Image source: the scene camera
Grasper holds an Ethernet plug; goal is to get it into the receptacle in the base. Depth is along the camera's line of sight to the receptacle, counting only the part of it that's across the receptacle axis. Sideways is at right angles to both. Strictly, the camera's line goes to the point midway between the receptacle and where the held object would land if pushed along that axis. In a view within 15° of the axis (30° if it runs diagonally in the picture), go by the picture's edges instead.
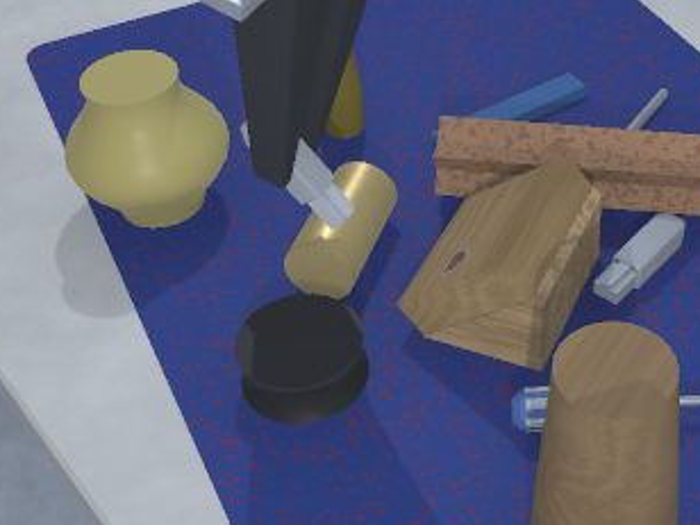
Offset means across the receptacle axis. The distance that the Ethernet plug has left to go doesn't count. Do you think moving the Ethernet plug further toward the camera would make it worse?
No
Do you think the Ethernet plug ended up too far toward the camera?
No
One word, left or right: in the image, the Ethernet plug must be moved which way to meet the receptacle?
right
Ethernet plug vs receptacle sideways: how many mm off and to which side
22.1 mm, left
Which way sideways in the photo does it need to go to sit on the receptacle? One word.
right
